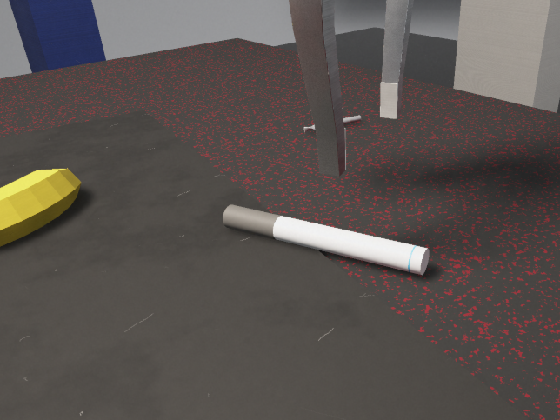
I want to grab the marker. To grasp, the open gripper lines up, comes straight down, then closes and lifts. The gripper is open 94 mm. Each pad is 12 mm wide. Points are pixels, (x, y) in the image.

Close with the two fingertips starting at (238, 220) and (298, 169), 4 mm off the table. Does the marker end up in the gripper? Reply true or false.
false
